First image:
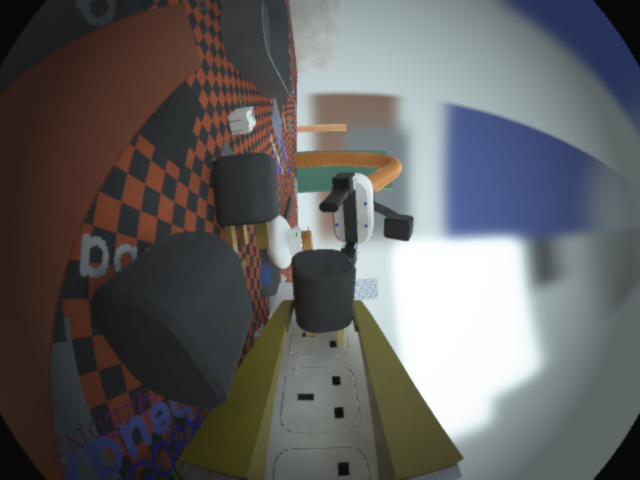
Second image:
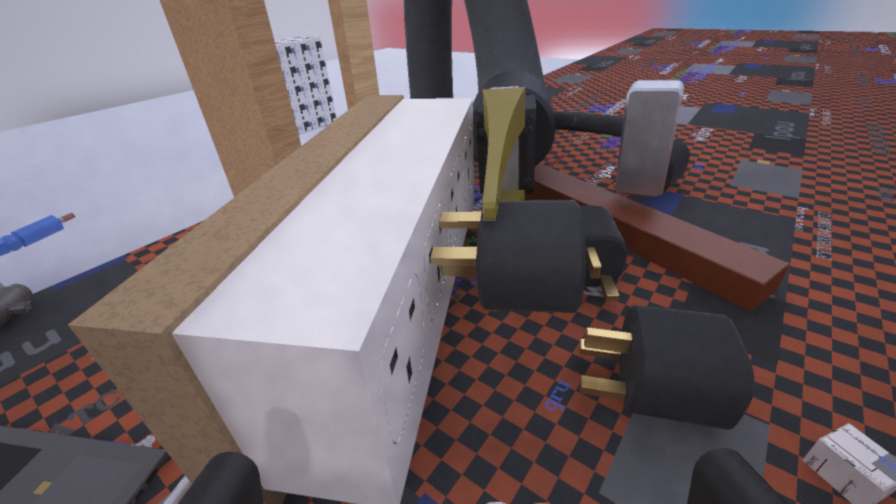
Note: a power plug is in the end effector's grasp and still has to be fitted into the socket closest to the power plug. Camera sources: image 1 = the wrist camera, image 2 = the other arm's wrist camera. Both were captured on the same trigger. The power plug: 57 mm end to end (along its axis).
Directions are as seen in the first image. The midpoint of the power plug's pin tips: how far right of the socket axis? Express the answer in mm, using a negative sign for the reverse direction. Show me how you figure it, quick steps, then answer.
Tip at [322, 333], socket at [318, 334]
Gap along the axis ≈ 0.8 mm
Pushed straight in, it lands at [322, 334]
Its miss has a component of 3.1 px right
Scale that way ≈ 1.41 px/mm
Offset = 3.1 / 1.41 = 2.2 mm
Answer: 2.2
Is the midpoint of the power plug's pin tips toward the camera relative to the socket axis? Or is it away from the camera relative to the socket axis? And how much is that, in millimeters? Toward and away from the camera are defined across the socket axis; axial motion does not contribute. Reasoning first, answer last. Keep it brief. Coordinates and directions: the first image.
The first image: tip at [322, 333], socket at [318, 334]
The second image: tip at [439, 254], socket at [437, 258]
Let g be the gap along the axis, d the offset away from the first image's camera, and s the offset to the right in the first image
s ≈ 2.2 mm
In the first image it looks 0.3 mm out along the axis: 0.75 g + 0.66 d - 0.01 s = 0.3
In the second image it looks 0.6 mm out along the axis: 0.98 g - 0.15 d - 0.11 s = 0.6
Solving: g = 0.8 mm, d = -0.4 mm
Answer: Toward, 0.4 mm
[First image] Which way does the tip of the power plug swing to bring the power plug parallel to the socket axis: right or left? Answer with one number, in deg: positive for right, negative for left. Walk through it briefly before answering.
Tip at [322, 333]
50 mm back along its center line: [322, 270]
If it were straight, that would be at [318, 270]
The difference has a component of 3.8 px right
At about 1.66 px/mm, that's 3.8 / 1.66 = 2.3 mm
Its back end leans asin(2.3 / 50) = 3° that way, so its tip points left
Answer: 3
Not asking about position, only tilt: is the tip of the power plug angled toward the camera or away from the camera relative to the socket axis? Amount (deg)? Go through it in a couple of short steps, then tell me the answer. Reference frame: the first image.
If it were straight, the power plug would be seen about 49° from end-on
It's seen about 49° from end-on
Its back end leans 49 - 49 = 0°
Answer: 0°
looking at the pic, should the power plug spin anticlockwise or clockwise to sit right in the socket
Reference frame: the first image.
clockwise
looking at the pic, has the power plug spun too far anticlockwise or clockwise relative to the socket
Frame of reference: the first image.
anticlockwise
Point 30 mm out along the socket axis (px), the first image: [316, 299]
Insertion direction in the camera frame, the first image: [0.05, 0.95, 0.30]
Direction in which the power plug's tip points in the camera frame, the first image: [0.00, 0.95, 0.30]
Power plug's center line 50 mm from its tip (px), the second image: [561, 255]
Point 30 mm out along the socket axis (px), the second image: [508, 262]
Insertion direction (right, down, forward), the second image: [-0.99, -0.05, 0.16]
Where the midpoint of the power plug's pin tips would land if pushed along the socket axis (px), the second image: [437, 254]
